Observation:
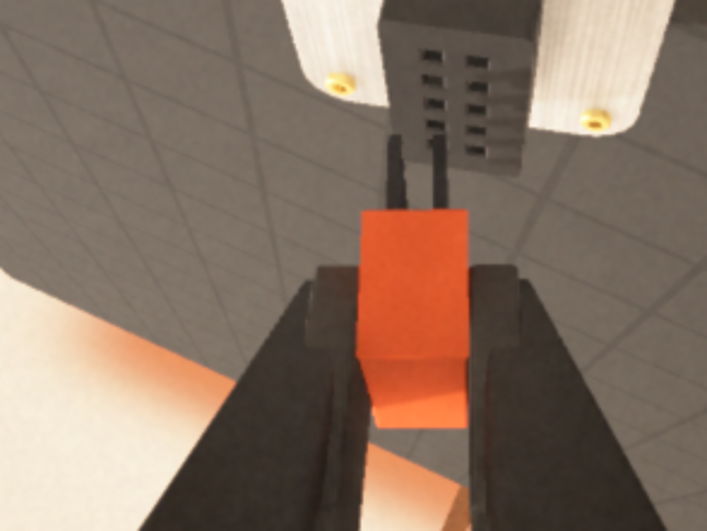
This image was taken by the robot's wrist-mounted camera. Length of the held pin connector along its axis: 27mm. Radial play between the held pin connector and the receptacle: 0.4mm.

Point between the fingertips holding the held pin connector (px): (418, 324)
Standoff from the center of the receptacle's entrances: 7.3 mm

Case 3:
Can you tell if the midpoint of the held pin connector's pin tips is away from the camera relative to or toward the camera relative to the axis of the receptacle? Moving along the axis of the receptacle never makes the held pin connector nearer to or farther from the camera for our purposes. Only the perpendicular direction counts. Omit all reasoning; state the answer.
Away

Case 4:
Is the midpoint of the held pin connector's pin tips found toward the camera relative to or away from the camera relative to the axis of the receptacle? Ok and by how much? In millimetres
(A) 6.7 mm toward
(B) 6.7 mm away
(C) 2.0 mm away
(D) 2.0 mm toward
B

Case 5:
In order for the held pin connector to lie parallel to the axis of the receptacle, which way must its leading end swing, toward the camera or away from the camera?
Toward

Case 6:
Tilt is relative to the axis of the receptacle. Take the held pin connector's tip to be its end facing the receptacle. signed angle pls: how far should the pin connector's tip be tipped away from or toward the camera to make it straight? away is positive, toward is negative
-4.6°
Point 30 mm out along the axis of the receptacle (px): (408, 347)
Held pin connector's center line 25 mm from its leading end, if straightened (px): (380, 377)
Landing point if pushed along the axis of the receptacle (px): (431, 130)
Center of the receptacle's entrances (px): (456, 108)
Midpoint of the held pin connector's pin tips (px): (421, 182)
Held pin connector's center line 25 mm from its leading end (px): (418, 377)

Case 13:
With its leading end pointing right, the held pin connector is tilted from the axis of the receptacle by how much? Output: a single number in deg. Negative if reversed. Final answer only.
-9.7

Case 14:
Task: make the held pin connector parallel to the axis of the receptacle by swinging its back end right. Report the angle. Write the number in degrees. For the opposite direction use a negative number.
-9.7

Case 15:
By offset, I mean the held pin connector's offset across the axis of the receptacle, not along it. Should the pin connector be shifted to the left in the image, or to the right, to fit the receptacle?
It should be shifted to the right.

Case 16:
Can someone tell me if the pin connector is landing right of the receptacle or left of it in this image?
It's landing left of it.
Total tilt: 10.7°
